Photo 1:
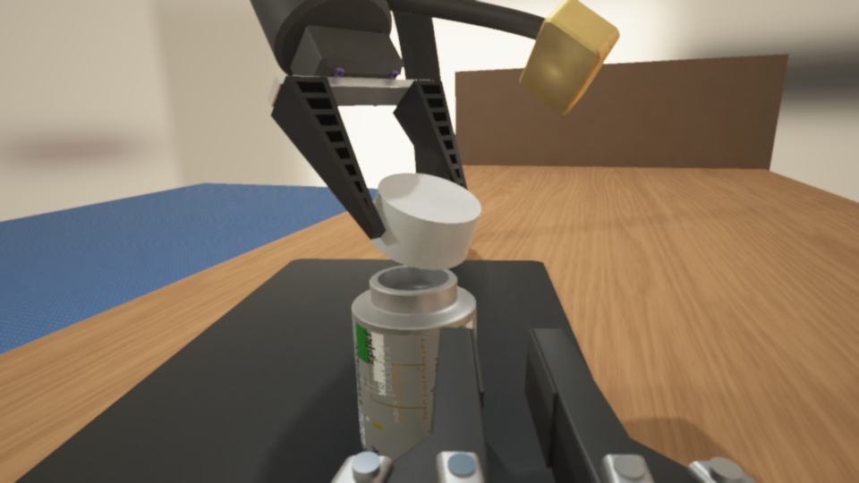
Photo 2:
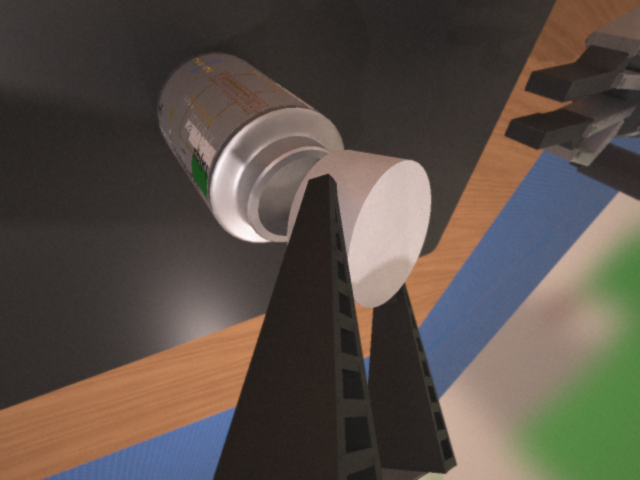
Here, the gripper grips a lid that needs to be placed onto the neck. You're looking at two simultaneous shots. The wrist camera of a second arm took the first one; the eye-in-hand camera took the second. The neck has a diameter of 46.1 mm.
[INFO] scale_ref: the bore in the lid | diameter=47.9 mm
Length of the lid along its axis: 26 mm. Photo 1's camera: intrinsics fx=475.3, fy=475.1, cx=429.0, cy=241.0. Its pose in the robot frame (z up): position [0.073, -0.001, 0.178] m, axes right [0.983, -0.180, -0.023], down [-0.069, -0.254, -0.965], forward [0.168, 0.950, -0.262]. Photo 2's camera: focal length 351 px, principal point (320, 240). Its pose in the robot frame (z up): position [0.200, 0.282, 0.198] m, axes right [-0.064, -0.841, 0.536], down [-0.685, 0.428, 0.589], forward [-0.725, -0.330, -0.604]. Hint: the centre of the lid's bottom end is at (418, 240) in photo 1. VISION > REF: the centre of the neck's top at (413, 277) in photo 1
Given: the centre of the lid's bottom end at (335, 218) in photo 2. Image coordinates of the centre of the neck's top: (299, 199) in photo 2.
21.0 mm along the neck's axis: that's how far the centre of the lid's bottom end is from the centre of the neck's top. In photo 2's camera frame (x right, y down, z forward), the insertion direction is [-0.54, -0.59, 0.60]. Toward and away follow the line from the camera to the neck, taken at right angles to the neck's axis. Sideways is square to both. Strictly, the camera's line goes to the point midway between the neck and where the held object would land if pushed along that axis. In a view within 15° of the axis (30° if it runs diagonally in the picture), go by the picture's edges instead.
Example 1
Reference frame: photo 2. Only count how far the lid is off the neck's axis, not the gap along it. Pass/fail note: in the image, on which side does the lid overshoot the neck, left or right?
Right
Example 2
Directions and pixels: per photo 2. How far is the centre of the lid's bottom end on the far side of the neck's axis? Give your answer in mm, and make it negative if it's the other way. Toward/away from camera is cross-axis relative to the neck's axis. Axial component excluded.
-0.4
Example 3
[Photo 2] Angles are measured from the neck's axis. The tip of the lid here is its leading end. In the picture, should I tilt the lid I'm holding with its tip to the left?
No
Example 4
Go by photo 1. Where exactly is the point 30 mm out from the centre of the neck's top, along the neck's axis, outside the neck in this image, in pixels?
(411, 221)
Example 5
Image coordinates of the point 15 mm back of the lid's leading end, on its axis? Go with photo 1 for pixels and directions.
(425, 215)
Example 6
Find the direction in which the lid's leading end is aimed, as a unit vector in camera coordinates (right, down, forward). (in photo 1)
[-0.23, 0.84, 0.50]
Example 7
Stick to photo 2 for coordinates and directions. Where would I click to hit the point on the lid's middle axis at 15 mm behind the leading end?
(368, 228)
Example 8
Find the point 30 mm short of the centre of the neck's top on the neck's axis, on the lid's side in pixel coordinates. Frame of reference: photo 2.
(340, 241)
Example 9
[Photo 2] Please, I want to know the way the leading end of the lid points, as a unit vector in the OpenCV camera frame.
[-0.74, -0.29, 0.61]
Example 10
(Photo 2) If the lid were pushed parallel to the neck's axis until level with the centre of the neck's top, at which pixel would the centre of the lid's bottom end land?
(307, 190)
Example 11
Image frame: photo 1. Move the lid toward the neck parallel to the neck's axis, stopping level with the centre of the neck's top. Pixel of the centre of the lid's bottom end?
(419, 279)
